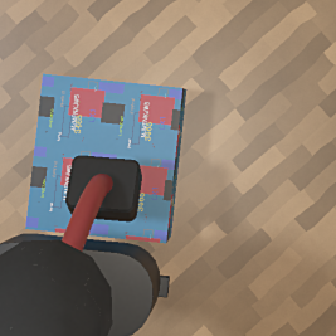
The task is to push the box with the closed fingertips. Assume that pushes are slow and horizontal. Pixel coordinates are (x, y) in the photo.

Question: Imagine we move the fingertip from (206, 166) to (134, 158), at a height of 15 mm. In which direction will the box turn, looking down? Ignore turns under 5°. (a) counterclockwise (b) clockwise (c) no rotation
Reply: c

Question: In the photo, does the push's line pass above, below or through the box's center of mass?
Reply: Through it

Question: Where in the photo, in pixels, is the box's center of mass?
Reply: (108, 156)

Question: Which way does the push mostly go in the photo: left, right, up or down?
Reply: left
